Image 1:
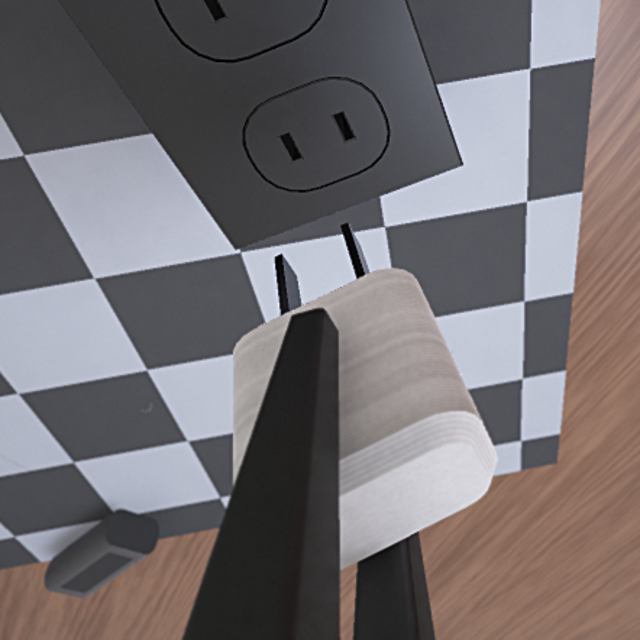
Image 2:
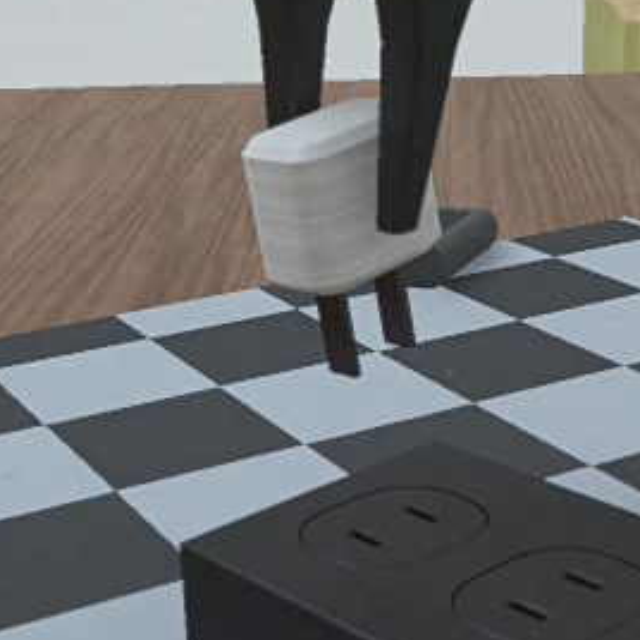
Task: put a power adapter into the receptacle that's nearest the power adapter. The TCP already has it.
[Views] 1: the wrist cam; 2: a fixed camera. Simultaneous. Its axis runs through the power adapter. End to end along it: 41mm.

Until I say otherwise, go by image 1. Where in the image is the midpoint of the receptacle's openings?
(317, 137)

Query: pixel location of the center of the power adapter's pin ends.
(317, 249)

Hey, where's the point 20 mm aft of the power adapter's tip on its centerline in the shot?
(339, 345)

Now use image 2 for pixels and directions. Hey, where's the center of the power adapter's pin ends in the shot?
(373, 360)

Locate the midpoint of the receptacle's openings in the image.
(394, 525)

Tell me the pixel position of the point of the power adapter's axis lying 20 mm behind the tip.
(353, 246)

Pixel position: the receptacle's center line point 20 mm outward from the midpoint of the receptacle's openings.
(390, 411)

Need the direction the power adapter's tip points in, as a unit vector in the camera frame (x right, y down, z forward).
[0.17, 0.92, 0.35]

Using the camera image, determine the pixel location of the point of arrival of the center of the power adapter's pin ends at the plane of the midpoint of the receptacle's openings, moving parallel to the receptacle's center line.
(378, 506)

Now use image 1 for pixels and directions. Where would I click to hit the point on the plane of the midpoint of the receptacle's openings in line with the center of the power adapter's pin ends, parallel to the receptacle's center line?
(316, 168)

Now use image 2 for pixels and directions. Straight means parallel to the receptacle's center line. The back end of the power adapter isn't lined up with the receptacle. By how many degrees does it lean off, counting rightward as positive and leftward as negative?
-8°

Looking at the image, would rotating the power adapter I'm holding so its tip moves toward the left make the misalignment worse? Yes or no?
No

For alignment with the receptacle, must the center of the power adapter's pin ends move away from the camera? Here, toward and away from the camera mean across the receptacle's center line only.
no

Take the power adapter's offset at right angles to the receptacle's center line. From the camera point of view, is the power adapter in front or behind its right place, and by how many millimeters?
Behind, 8 mm

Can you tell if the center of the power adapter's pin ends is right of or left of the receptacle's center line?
left

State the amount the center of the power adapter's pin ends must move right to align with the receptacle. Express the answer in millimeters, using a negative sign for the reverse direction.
3

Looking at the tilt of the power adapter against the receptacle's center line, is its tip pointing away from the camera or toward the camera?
away

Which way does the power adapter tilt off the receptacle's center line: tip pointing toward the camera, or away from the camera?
away
